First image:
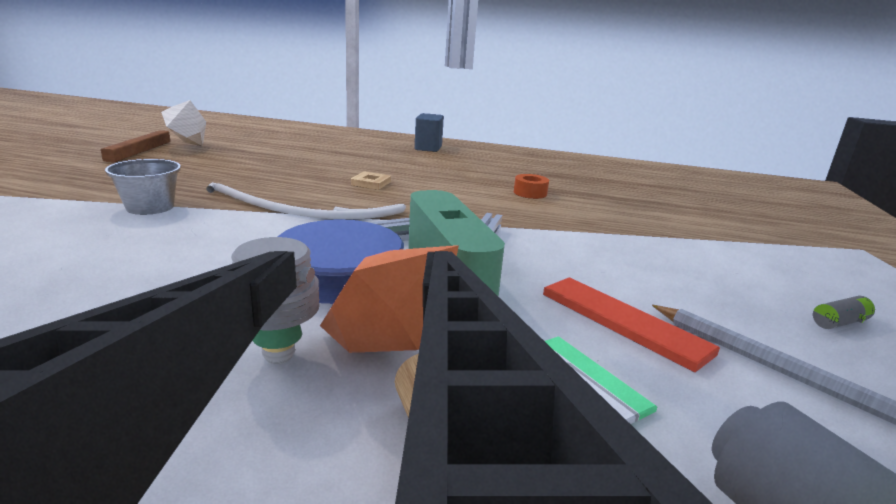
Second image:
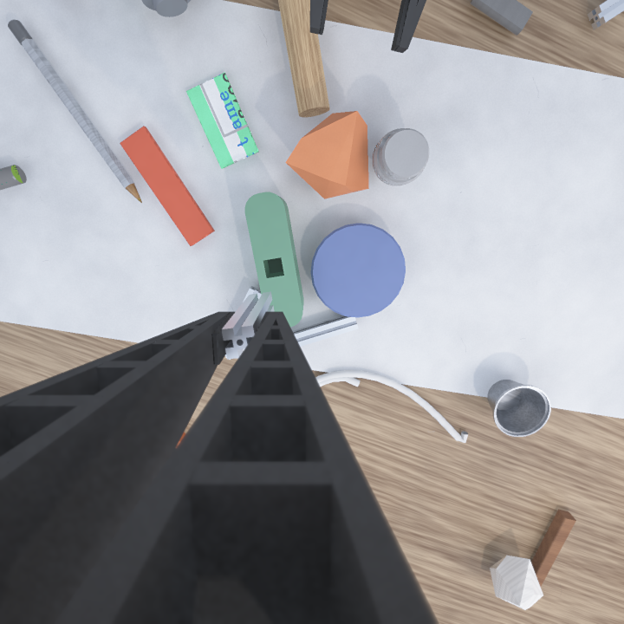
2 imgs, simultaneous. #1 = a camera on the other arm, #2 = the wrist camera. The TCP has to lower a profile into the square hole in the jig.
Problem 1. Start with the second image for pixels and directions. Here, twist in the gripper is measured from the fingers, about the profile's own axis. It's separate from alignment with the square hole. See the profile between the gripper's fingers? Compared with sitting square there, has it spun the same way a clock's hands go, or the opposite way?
It has spun the opposite way to a clock's hands, by 8°.

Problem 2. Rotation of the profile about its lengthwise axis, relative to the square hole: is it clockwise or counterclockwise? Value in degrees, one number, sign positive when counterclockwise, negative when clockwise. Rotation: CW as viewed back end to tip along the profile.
-1

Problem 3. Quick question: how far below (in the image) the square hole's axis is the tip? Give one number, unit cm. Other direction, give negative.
+0.74

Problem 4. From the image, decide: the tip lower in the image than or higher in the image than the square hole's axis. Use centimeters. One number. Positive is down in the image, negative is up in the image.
+0.74
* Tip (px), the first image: (458, 67)
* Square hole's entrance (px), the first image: (453, 214)
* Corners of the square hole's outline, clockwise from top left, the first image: (438, 211), (460, 210), (468, 217), (445, 219)
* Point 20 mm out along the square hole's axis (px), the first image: (456, 174)
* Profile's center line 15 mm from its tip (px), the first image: (461, 31)
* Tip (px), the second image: (261, 303)
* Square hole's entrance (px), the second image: (273, 268)
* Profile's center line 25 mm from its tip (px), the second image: (253, 318)
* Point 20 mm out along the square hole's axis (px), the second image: (270, 272)
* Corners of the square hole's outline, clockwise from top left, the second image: (263, 260), (281, 257), (284, 275), (266, 278)
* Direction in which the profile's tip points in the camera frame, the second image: [0.00, -0.24, 0.97]
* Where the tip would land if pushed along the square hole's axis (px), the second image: (275, 279)
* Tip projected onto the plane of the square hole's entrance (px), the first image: (448, 209)
